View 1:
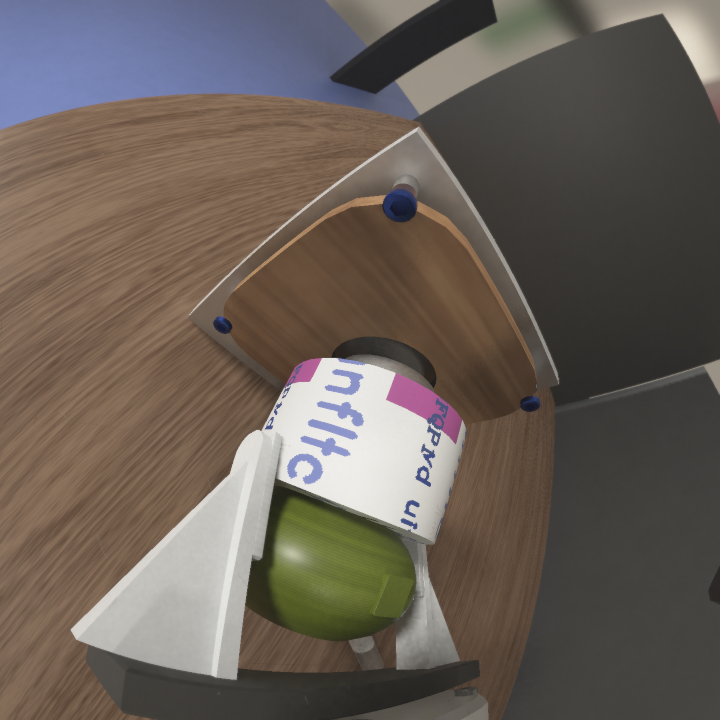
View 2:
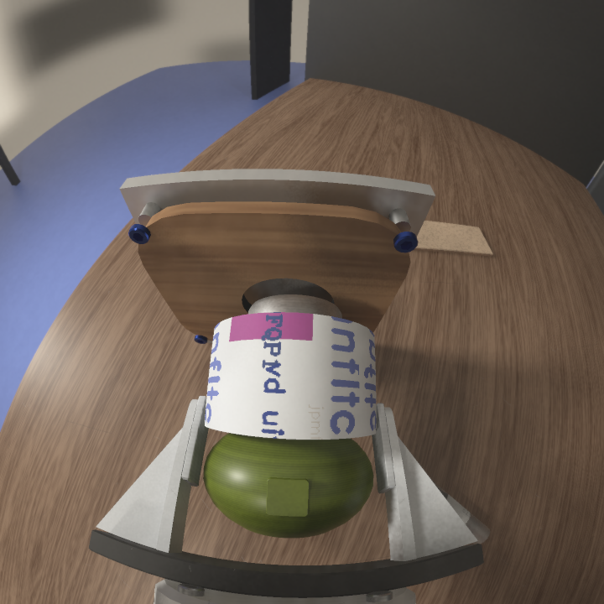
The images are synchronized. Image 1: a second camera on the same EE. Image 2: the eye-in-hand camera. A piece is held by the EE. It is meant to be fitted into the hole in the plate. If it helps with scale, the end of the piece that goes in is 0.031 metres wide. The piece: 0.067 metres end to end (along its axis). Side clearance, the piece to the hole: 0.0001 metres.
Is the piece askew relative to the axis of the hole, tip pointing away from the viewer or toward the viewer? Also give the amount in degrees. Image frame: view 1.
6° toward

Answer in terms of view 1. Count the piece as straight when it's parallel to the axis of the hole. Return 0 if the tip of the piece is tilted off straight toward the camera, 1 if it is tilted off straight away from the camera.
0

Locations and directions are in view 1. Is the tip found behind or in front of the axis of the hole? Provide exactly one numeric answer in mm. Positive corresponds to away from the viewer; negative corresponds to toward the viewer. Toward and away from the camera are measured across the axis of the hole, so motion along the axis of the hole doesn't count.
1.9

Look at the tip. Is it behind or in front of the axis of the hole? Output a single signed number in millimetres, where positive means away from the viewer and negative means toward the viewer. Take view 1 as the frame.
1.9

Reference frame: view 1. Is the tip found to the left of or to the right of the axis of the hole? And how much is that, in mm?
1.8 mm right

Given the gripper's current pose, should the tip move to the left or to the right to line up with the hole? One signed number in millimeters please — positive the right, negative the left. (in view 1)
-1.8

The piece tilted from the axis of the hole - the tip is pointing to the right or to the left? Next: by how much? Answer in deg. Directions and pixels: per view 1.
7° right
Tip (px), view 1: (386, 385)
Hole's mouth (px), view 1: (382, 373)
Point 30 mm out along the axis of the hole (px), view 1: (357, 470)
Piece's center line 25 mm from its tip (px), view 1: (355, 465)
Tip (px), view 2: (295, 312)
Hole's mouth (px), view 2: (287, 305)
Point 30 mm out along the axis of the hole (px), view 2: (283, 394)
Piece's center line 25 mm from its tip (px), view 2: (291, 388)
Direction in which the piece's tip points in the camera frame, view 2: [0.04, -0.92, 0.38]
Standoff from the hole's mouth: 2.5 mm
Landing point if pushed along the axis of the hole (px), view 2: (295, 306)
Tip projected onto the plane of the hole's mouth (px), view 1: (387, 378)

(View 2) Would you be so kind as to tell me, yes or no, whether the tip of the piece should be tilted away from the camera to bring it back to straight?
Yes

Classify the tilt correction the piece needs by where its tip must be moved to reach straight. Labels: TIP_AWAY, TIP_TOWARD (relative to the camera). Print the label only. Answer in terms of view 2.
TIP_AWAY
